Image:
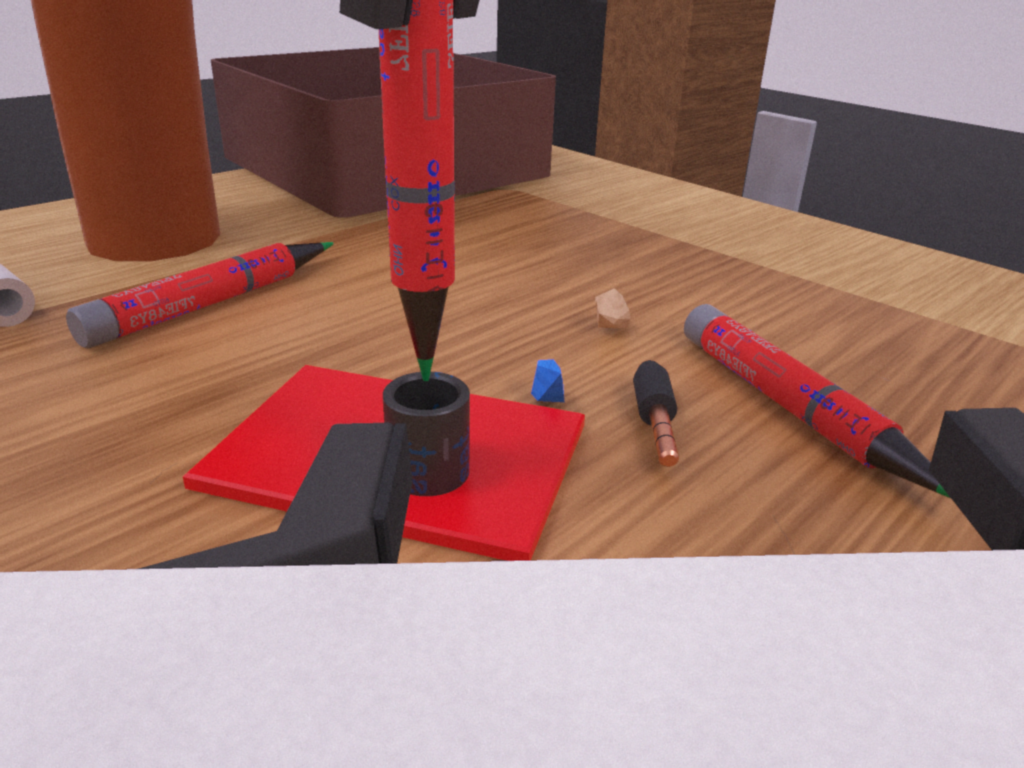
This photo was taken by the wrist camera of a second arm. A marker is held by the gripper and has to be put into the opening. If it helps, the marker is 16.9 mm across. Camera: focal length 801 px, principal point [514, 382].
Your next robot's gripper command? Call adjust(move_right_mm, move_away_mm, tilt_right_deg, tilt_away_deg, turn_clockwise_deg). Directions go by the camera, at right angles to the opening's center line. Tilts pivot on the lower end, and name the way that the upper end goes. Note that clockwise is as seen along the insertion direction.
adjust(0.0, 0.0, 0, 0, 0)
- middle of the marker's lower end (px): [425, 379]
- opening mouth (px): [426, 391]
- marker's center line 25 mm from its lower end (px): [423, 298]
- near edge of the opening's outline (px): [426, 408]
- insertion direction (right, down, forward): [-0.03, 0.87, 0.50]
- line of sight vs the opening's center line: 59 degrees
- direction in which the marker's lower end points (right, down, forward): [-0.03, 0.87, 0.50]
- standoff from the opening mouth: 4.0 mm
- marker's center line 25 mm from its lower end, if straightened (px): [423, 298]
